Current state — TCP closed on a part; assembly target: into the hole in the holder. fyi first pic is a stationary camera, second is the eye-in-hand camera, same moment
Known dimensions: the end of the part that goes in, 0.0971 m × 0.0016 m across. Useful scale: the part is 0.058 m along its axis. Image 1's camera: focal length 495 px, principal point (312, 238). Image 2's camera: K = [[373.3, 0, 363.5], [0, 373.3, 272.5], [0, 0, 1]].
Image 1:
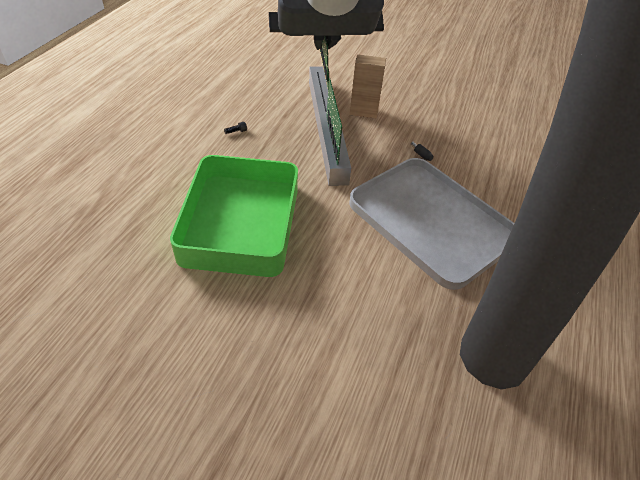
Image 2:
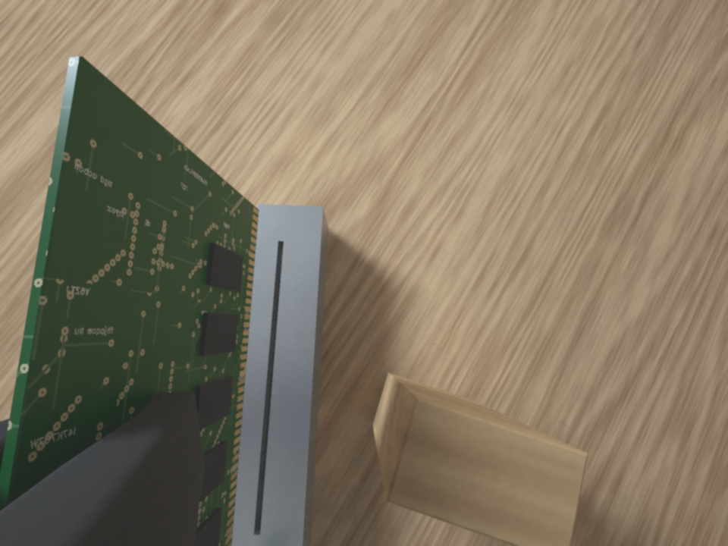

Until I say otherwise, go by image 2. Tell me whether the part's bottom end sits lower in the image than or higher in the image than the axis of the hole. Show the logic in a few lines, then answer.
Leading end at (241, 394), hole at (269, 377)
Gap along the axis ≈ 34.3 mm
Pushed straight in, it lands at (272, 381)
Its miss has a component of 4.7 px down in the image
Scale that way ≈ 3.01 px/mm
Offset = 4.7 / 3.01 = 1.6 mm
Answer: lower

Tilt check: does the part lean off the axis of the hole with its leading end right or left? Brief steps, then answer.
Leading end at (241, 394)
50 mm back along its center line: (74, 465)
If it were straight, that would be at (114, 444)
The difference has a component of 39.4 px left
At about 8.24 px/mm, that's 39.4 / 8.24 = 4.8 mm
Its tail end leans asin(4.8 / 50) = 6° that way, so its leading end points right
Answer: right

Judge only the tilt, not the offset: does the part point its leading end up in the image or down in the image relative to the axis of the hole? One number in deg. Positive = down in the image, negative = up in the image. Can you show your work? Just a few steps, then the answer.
Leading end at (241, 394)
50 mm back along its center line: (74, 465)
If it were straight, that would be at (114, 444)
The difference has a component of 21.4 px down in the image
At about 8.86 px/mm, that's 21.4 / 8.86 = 2.4 mm
Its tail end leans asin(2.4 / 50) = 3° that way, so its leading end points up in the image
Answer: -3

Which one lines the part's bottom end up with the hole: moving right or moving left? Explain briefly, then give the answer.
Leading end at (241, 394), hole at (269, 377)
Gap along the axis ≈ 34.3 mm
Pushed straight in, it lands at (272, 381)
Its miss has a component of 2.6 px right
Scale that way ≈ 2.91 px/mm
Offset = 2.6 / 2.91 = 0.9 mm
Answer: left

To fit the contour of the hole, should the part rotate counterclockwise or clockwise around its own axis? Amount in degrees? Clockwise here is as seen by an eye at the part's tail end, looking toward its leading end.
0 degrees
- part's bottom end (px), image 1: (323, 67)
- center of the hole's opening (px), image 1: (321, 90)
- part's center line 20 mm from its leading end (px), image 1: (323, 53)
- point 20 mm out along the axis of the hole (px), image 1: (322, 77)
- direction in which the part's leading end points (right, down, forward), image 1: [0.05, 0.61, 0.79]
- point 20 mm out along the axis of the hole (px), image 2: (253, 382)
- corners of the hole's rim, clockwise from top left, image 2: (277, 246), (283, 246), (260, 527), (254, 527)
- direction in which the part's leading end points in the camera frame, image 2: [0.08, 0.15, 0.99]
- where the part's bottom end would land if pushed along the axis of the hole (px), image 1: (322, 91)

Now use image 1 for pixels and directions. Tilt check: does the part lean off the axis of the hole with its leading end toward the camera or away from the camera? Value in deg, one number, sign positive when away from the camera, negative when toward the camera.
4

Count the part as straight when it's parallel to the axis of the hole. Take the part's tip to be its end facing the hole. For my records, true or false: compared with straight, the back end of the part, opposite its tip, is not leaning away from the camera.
True
